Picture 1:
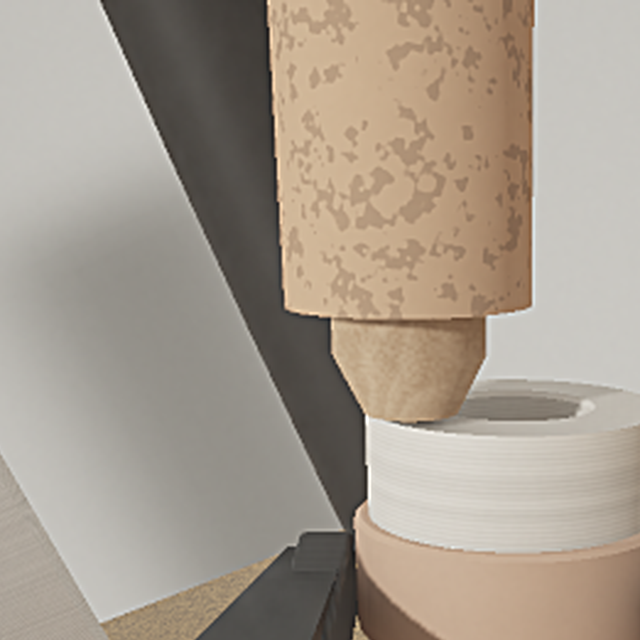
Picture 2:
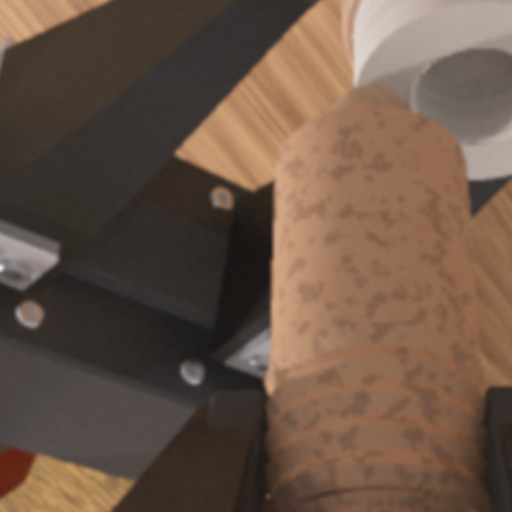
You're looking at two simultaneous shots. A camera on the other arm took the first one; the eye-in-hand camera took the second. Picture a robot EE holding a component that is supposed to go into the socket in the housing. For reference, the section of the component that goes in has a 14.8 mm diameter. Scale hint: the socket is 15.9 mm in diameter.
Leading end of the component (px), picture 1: (411, 412)
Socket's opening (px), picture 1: (514, 404)
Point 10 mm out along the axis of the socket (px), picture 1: (515, 307)
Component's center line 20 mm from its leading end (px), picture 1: (406, 197)
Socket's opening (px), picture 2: (477, 99)
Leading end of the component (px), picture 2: (370, 111)
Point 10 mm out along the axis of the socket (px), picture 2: (481, 160)
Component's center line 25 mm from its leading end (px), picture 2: (373, 271)
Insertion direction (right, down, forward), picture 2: [-0.02, -0.88, 0.47]
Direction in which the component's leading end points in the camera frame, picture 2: [-0.02, -0.88, 0.48]
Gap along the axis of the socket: 0.9 mm
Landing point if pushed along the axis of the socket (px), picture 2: (370, 106)
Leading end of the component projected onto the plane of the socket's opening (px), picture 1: (412, 421)

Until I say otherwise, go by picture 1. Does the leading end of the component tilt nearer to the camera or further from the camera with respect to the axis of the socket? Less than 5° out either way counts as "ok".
ok
